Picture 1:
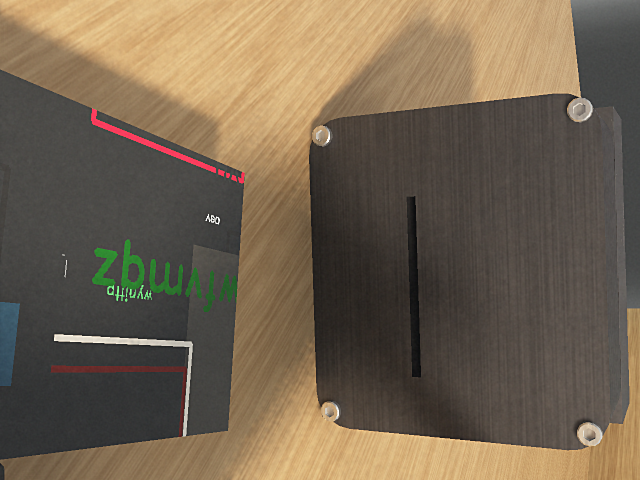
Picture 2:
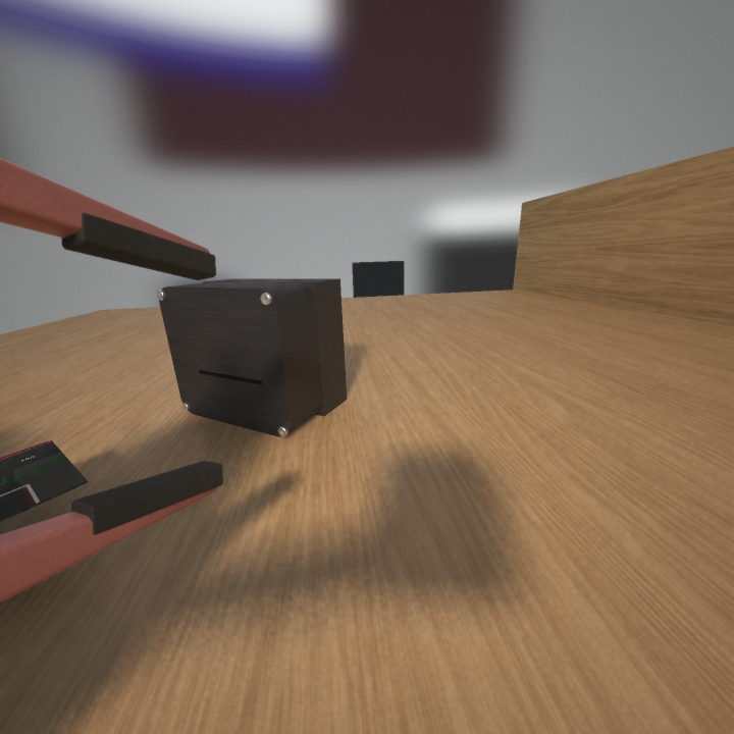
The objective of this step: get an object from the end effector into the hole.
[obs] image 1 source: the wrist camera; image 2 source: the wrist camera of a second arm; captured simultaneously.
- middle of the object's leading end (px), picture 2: [67, 459]
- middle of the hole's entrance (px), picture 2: [228, 377]
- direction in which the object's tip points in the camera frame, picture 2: [0.60, -0.29, 0.75]
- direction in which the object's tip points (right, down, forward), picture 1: [0.46, 0.15, 0.87]

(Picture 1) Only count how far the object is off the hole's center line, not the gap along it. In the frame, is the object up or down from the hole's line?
It's up from the line in the frame.
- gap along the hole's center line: 86.1 mm
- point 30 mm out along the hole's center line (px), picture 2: [186, 394]
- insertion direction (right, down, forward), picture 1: [0.45, -0.02, 0.89]

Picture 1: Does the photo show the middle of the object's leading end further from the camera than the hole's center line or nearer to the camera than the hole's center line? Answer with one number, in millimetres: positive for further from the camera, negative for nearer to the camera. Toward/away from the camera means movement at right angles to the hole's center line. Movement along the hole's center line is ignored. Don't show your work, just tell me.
8.2

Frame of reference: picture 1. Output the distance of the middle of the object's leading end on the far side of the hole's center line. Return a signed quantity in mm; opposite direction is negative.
8.2
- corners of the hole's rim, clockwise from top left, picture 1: [406, 196], [415, 196], [421, 377], [412, 376]
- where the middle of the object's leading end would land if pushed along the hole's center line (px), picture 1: [386, 274]
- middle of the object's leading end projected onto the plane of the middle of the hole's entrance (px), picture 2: [226, 389]
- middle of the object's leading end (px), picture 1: [235, 298]
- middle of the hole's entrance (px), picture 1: [413, 286]

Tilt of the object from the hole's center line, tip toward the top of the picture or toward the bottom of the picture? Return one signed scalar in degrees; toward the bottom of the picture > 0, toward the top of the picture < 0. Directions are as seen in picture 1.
10.0

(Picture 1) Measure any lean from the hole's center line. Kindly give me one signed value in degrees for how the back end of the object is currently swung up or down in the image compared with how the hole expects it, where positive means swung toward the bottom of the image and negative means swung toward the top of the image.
-10.0°
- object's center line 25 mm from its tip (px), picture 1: [157, 286]
